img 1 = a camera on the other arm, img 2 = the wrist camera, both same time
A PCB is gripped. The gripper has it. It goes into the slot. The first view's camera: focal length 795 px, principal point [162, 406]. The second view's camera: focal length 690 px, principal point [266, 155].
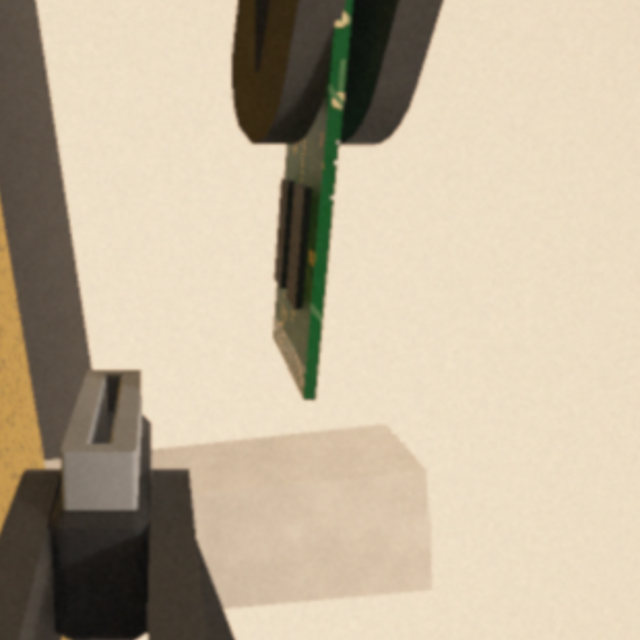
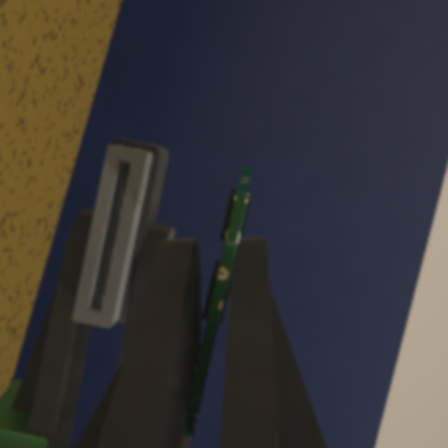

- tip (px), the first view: [291, 365]
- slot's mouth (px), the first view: [107, 403]
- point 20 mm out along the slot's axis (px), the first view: [104, 251]
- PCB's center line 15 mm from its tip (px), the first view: [300, 256]
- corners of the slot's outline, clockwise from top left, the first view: [106, 374], [121, 374], [109, 442], [90, 442]
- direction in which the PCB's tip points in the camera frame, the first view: [-0.02, 0.95, 0.32]
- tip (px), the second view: [230, 240]
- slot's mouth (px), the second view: [109, 236]
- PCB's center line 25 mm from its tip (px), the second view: [225, 264]
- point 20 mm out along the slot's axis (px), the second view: [85, 248]
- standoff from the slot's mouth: 3.9 mm
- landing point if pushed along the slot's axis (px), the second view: [230, 237]
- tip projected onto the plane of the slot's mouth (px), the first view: [290, 393]
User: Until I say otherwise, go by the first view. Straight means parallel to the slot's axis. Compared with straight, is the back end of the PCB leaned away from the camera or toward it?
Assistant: Toward the camera
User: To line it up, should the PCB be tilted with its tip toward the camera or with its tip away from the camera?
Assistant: Tilt it 2° with its tip toward the camera.
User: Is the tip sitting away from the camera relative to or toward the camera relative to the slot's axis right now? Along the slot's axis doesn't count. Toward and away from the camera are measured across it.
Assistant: away
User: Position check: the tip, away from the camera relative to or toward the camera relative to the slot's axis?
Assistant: away
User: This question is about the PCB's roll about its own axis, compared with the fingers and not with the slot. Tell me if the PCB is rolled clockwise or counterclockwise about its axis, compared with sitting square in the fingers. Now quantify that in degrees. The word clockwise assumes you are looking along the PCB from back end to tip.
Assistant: 14° clockwise
